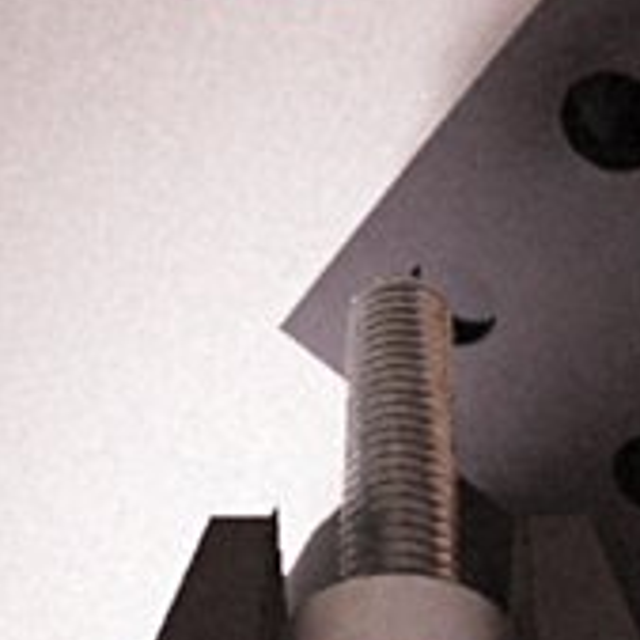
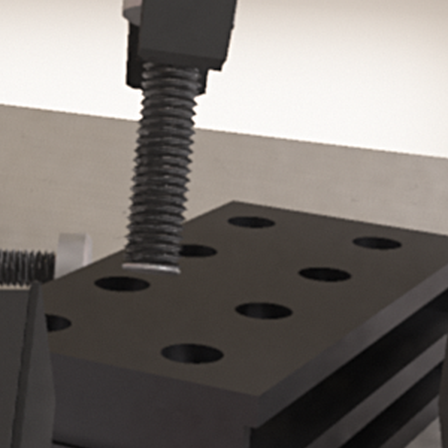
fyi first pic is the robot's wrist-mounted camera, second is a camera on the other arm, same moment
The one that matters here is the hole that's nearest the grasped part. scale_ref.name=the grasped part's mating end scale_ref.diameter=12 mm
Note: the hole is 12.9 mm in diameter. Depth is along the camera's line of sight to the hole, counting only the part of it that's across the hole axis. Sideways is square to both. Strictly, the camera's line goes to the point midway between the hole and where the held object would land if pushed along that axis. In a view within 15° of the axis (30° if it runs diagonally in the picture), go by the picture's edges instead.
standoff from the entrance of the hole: 17 mm
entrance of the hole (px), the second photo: [192, 353]
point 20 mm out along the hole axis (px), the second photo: [196, 257]
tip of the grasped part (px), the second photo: [150, 271]
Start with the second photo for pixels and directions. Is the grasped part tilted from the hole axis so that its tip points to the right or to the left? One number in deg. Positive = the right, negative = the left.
-4
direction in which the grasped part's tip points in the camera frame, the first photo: [0.01, -0.75, 0.66]
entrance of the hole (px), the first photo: [449, 303]
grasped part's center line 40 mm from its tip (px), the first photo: [398, 570]
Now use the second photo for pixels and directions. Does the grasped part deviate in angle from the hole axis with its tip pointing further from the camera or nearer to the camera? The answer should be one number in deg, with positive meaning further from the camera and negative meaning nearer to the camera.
-21
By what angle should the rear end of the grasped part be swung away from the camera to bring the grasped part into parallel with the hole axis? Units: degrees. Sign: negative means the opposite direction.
-21
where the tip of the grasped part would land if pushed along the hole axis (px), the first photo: [449, 242]
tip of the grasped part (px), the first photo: [399, 311]
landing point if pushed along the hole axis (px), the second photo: [147, 353]
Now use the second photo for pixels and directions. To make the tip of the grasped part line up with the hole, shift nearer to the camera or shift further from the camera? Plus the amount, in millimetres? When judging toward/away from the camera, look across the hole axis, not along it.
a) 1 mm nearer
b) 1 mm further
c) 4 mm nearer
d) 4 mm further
b
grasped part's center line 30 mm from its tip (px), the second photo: [167, 122]
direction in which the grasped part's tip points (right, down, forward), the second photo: [-0.11, 0.99, -0.06]
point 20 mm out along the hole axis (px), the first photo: [392, 389]
